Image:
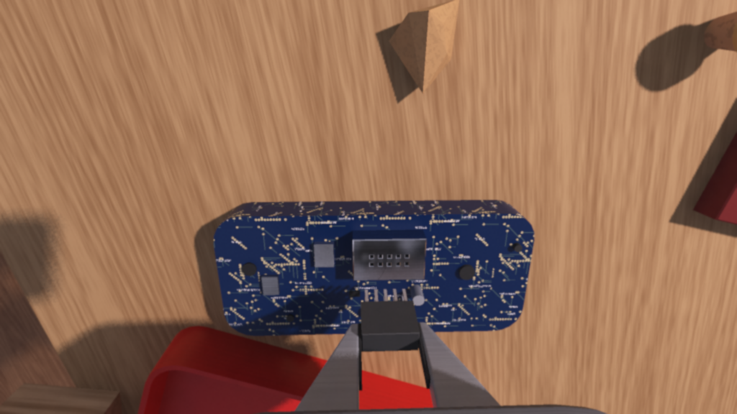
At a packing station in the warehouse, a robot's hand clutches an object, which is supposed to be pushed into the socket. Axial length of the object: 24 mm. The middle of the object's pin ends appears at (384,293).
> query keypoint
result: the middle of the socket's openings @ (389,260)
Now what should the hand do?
Swing the object's tail end 7 degrees towards the camera, pivoting on its tip. Shift the object 0.0035 m right and 0.0079 m towards the camera. Then push it straight in.
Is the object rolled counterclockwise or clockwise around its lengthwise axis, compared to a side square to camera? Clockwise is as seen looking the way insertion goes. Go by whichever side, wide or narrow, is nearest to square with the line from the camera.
clockwise
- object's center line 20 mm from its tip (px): (389,334)
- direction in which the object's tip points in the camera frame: [-0.04, -0.46, 0.89]
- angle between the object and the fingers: 2 degrees
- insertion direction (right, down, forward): [-0.03, -0.34, 0.94]
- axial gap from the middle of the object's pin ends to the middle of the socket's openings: 0.0107 m
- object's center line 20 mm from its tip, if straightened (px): (389,328)
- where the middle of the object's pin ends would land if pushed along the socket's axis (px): (383,279)
